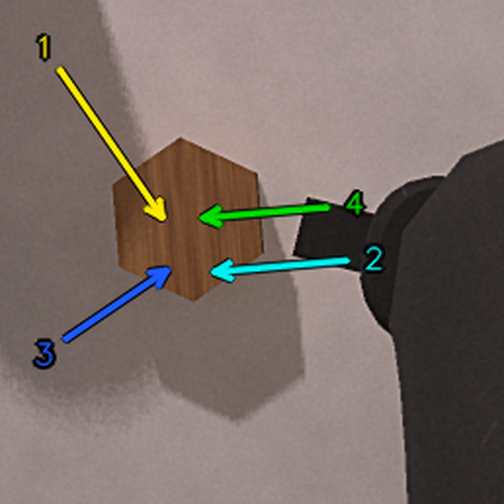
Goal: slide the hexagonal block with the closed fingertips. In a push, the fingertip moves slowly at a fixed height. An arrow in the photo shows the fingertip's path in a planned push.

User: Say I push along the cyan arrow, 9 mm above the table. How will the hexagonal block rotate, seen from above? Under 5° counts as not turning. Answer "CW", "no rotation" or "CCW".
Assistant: CW
